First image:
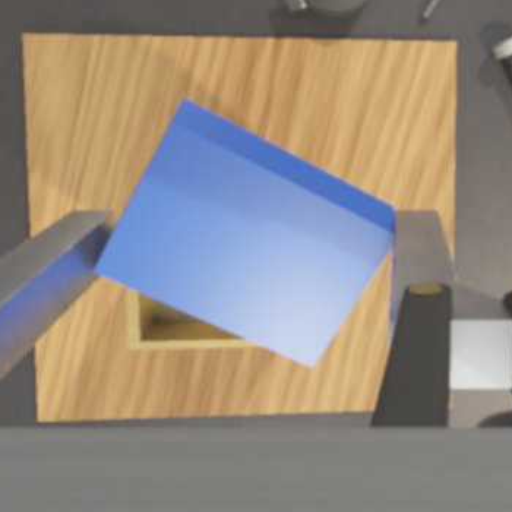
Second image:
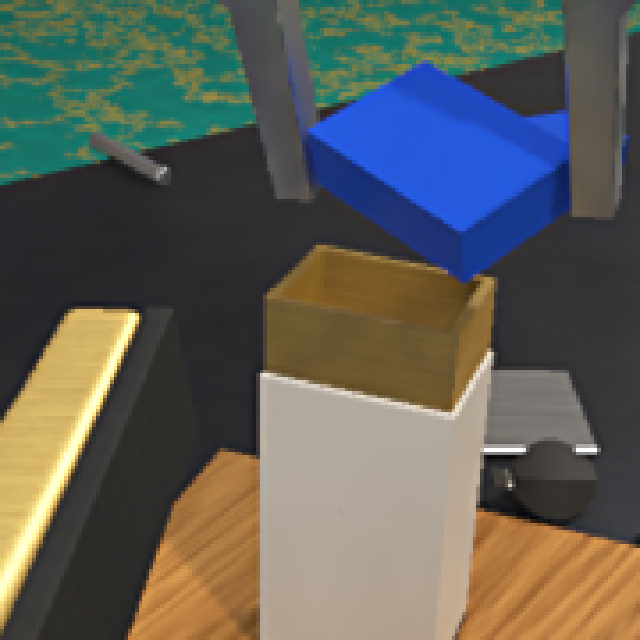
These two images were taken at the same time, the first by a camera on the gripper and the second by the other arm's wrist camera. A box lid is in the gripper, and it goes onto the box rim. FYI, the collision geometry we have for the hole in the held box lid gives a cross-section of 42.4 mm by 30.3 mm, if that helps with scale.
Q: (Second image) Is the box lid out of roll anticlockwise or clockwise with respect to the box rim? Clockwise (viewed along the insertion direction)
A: Clockwise

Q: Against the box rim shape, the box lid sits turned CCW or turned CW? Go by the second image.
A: CW

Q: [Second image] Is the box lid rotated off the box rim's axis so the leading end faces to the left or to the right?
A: Right

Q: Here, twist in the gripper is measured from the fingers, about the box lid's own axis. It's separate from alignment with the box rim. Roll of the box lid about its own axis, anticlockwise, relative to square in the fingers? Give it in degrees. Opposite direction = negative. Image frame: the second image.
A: -32

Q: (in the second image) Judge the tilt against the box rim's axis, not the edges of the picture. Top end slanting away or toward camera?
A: toward

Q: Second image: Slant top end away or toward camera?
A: away

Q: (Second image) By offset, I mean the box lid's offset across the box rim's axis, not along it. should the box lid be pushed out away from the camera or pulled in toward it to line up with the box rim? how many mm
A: pulled in toward the camera, 12 mm

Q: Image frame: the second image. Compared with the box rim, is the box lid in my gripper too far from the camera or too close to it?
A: It's too far from the camera.
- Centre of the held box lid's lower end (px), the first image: (252, 221)
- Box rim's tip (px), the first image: (223, 282)
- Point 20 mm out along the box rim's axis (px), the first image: (214, 301)
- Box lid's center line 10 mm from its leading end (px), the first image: (249, 245)
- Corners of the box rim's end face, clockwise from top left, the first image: (124, 217), (317, 216), (317, 345), (128, 349)
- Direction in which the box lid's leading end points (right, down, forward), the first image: [-0.10, -0.44, 0.89]
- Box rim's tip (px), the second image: (383, 288)
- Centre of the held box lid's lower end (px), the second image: (444, 192)
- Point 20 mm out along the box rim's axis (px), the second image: (388, 197)
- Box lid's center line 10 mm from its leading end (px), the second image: (442, 154)
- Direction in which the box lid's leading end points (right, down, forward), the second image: [0.04, 0.66, 0.75]
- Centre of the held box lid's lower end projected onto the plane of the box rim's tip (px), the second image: (439, 266)
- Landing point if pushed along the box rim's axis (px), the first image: (256, 213)

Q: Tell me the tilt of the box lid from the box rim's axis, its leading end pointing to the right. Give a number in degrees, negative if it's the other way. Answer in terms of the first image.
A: 1

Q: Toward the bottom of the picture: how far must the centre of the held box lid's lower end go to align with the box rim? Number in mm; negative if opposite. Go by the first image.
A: 15

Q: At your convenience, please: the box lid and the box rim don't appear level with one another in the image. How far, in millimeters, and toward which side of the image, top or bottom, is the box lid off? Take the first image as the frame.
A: Toward the top, 15 mm
